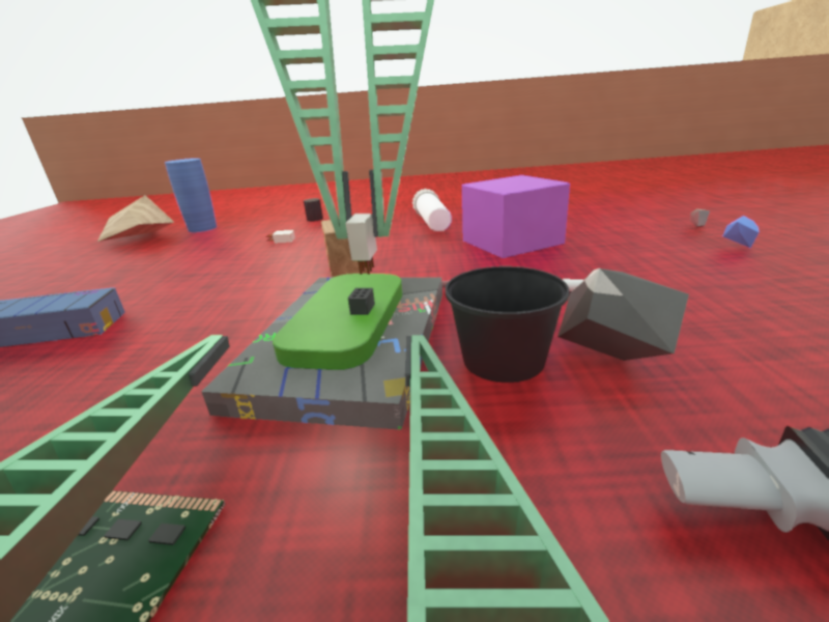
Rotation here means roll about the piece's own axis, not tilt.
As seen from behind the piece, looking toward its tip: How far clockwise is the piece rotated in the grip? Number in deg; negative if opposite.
+13
